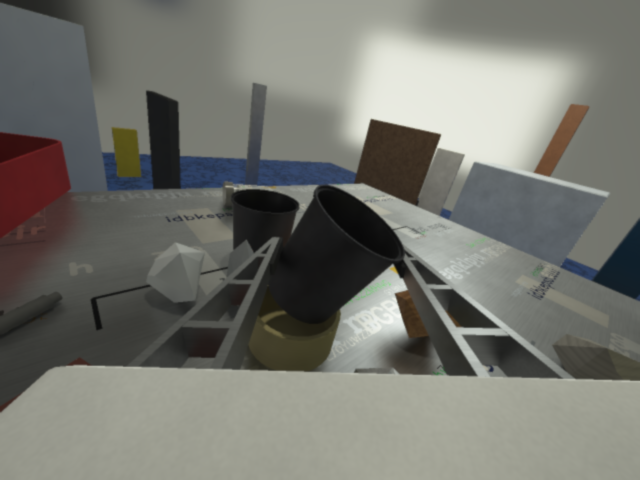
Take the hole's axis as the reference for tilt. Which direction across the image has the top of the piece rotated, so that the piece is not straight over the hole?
Right
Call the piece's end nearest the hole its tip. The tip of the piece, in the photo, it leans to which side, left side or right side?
left
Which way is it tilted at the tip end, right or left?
left
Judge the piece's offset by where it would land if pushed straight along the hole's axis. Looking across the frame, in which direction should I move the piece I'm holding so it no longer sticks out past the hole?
To the left.
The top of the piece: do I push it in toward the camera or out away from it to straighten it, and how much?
Out away from the camera, 5 degrees
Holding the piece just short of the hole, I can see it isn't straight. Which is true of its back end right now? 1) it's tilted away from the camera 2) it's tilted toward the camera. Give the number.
2
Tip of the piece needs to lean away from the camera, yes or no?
No
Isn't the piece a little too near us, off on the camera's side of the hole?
No
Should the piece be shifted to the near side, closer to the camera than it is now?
Yes
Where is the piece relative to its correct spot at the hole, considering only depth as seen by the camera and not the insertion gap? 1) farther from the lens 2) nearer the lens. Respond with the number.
1
